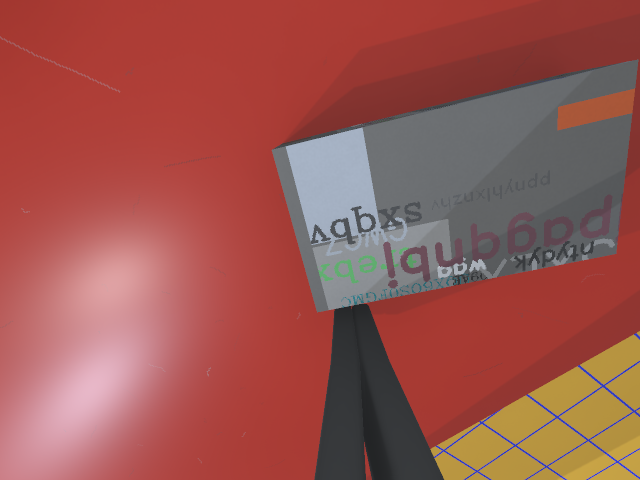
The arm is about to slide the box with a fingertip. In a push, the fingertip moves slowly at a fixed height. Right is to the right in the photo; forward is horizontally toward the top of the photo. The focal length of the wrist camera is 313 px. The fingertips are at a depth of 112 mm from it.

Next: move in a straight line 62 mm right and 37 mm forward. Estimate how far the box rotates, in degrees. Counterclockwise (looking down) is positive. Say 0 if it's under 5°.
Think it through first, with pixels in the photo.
The push goes from [350, 329] to [552, 232].
In the photo, it goes mostly right.
The center of mass is at [438, 195].
The push's line passes below the center of mass.
Pushing right, below the center of mass, turns it counterclockwise.
Answer: 10
